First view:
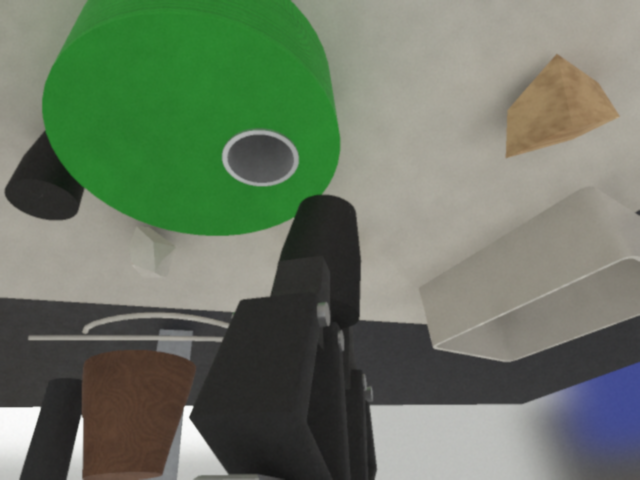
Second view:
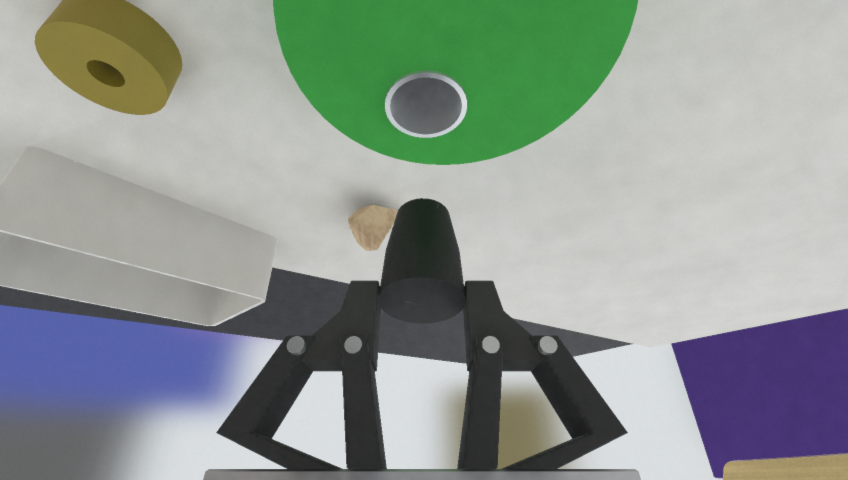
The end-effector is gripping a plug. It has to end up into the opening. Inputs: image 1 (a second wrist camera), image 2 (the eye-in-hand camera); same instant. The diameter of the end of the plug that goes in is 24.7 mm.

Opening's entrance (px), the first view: (261, 160)
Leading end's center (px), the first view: (327, 212)
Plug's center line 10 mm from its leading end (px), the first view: (323, 238)
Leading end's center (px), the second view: (423, 217)
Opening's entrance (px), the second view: (426, 108)
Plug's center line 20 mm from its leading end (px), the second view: (422, 261)
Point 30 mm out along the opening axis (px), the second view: (426, 176)
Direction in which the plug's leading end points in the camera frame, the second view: [0.01, -0.75, 0.66]
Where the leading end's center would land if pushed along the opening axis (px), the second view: (423, 152)
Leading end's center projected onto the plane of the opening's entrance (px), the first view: (319, 148)
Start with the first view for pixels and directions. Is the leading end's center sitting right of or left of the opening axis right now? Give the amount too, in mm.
22.2 mm right
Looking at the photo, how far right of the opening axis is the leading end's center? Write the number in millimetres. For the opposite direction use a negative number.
+22.2
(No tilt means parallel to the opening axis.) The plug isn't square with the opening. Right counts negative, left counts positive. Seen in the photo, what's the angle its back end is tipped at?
11°
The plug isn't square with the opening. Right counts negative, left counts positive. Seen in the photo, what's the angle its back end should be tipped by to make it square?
-11°
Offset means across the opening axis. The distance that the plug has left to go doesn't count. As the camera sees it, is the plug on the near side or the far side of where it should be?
the near side
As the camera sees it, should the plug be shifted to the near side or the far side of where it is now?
the far side
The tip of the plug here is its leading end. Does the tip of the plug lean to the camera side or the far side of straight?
It leans to the camera side, by 4°.
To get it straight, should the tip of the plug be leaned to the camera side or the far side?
Lean it 4° to the far side.
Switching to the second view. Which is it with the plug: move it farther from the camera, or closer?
Move it closer to the camera, 22.7 mm.
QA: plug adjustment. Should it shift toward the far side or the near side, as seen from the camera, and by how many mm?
Near side, 22.7 mm
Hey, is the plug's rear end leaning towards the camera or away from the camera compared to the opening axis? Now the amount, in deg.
12° towards
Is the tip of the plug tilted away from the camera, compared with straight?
Yes
